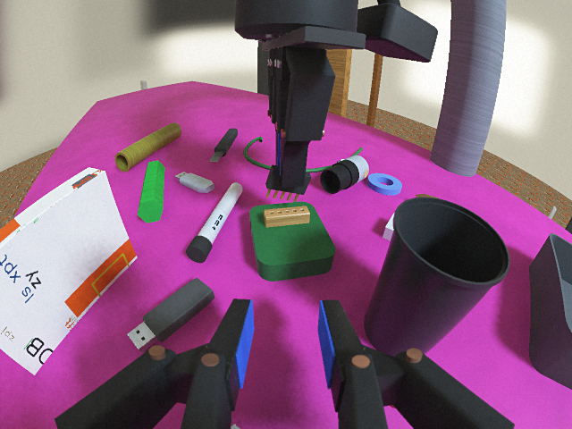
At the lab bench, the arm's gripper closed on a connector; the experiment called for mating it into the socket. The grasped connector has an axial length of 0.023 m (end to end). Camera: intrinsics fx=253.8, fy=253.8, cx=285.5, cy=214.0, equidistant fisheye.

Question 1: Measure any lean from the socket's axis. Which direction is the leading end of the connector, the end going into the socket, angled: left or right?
left

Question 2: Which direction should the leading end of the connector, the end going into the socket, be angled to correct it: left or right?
right

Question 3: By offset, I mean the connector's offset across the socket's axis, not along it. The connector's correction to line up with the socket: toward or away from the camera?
Toward

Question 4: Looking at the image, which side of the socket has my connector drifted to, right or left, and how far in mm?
Left, 4.1 mm

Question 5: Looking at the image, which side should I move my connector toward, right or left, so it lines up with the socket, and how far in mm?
Right, 4.1 mm
